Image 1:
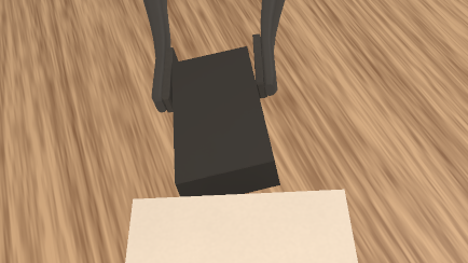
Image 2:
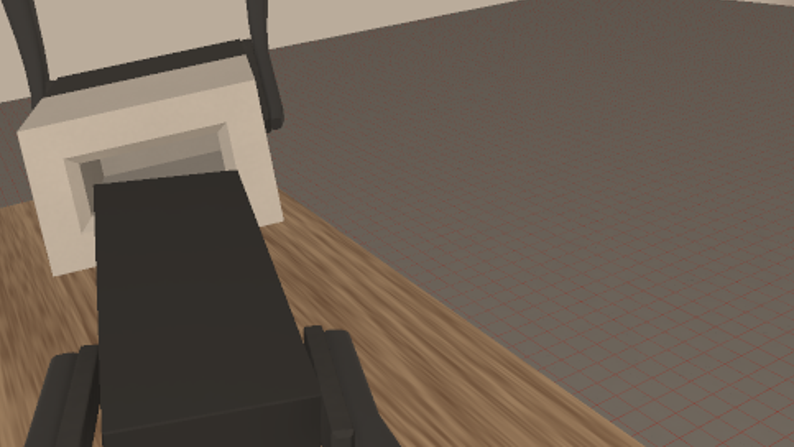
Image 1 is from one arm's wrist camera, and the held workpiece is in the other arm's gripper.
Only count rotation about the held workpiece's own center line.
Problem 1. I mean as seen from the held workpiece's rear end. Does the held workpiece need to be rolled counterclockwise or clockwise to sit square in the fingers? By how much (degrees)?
Counterclockwise, 1 degree
